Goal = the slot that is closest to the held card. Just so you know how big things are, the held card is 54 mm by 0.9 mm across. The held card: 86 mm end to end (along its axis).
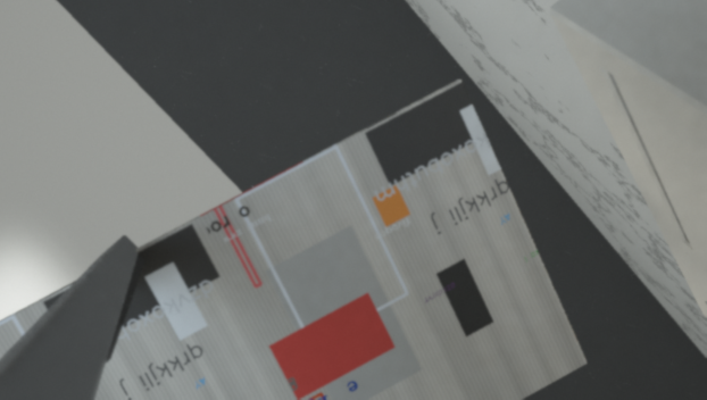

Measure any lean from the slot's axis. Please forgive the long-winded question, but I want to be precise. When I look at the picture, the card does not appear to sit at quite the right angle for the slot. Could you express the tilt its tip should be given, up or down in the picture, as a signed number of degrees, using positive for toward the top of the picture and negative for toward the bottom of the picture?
+8°

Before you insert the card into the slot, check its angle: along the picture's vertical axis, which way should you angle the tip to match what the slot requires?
Up

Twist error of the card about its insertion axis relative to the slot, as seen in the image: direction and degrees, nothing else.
counterclockwise 30°

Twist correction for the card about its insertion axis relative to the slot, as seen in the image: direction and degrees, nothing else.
clockwise 30°

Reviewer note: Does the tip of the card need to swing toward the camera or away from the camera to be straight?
The tip needs to swing 17° toward the camera.

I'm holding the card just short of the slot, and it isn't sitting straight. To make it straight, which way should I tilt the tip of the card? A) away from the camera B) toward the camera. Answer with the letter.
B

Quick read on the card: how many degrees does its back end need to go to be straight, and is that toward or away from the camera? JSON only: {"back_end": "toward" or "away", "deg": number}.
{"back_end": "away", "deg": 17}

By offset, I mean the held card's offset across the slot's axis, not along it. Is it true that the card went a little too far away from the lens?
Yes

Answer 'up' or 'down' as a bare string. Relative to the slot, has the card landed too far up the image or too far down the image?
up

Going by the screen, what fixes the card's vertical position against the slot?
Bring it lower

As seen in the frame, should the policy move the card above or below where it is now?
Below
